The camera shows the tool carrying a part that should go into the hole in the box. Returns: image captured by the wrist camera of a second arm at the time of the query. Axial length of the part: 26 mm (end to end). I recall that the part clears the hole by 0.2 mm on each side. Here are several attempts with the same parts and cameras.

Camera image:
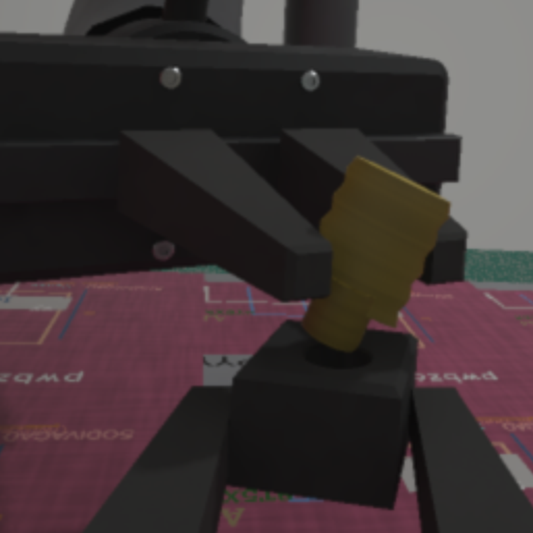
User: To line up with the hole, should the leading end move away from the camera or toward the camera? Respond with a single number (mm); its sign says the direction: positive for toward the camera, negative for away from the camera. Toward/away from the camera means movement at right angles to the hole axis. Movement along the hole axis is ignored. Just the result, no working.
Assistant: 3.3
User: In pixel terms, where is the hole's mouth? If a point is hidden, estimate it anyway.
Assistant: (338, 355)
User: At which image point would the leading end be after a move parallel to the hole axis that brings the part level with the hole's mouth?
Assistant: (327, 347)

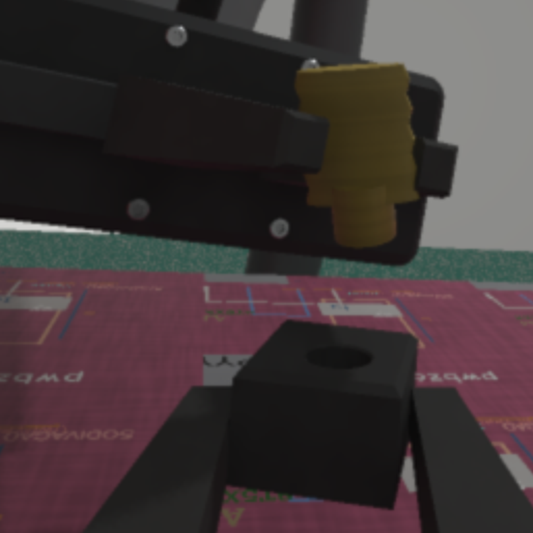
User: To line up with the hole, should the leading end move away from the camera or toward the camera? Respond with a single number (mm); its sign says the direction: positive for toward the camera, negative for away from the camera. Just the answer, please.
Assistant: 3.8
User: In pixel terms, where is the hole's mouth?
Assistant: (338, 355)
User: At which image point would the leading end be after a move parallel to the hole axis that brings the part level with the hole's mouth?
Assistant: (357, 347)

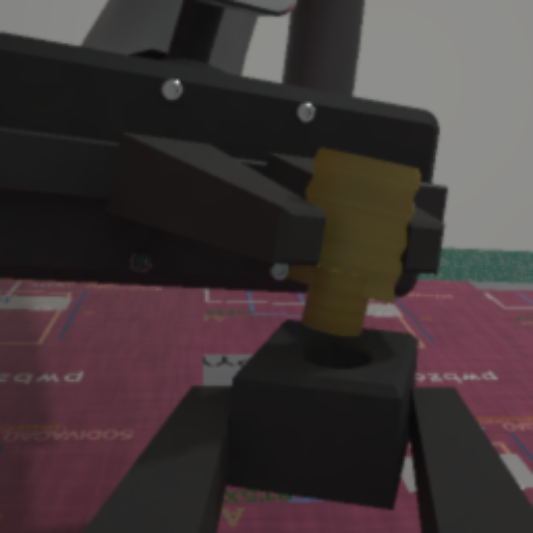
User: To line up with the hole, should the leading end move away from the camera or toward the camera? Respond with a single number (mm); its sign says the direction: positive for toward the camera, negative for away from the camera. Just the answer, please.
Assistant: 3.3
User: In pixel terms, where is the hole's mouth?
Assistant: (338, 355)
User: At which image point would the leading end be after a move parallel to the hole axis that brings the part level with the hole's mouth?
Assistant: (329, 347)

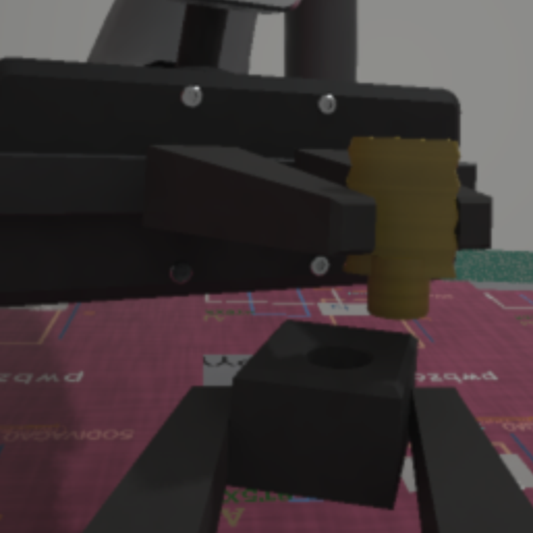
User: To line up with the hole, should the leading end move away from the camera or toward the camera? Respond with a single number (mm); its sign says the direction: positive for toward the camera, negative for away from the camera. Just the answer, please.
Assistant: 2.5
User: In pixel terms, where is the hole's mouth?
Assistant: (338, 355)
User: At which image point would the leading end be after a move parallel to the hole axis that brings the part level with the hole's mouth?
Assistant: (394, 353)

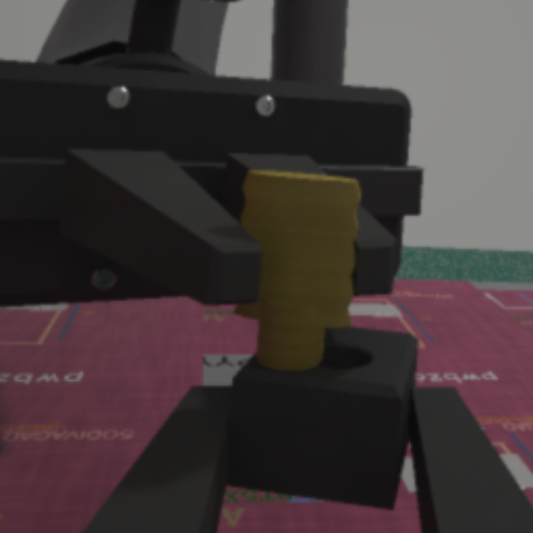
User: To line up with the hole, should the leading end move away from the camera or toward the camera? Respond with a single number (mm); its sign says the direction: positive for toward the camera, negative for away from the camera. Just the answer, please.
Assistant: -2.5
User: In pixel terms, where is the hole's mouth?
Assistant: (338, 355)
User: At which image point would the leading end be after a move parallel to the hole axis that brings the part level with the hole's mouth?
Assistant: (289, 359)

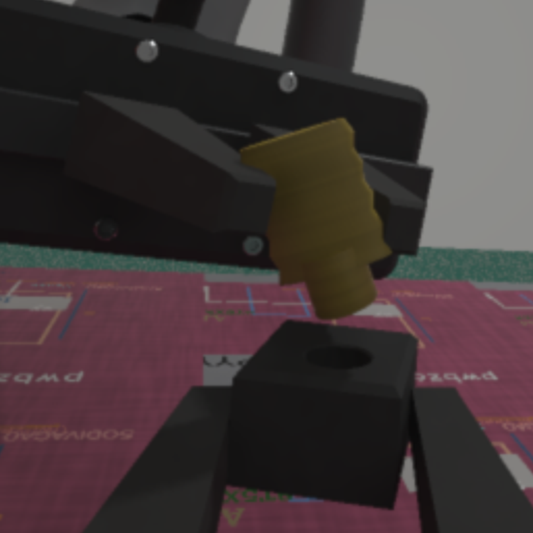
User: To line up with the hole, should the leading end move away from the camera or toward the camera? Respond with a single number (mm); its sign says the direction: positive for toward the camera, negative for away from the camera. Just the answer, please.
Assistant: -2.2
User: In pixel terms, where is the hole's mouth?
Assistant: (338, 355)
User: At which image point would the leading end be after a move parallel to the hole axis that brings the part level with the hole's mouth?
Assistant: (343, 361)

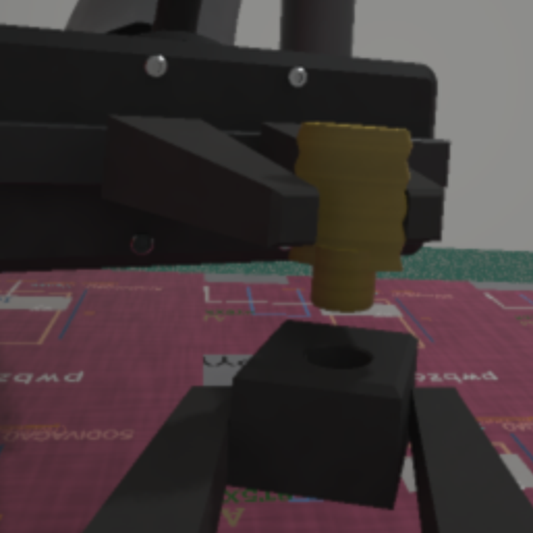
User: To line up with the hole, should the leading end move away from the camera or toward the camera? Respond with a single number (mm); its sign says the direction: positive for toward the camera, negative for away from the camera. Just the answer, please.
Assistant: 0.0
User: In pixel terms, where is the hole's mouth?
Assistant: (338, 355)
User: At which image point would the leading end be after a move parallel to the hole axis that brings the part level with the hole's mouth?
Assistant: (338, 355)

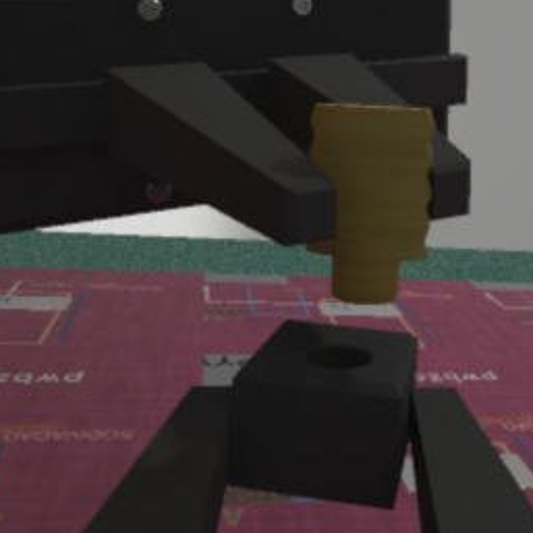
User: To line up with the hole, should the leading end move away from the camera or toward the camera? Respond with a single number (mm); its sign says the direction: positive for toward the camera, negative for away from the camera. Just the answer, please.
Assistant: -6.6
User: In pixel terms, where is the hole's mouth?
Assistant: (338, 355)
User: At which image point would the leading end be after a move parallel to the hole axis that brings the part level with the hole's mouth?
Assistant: (358, 373)
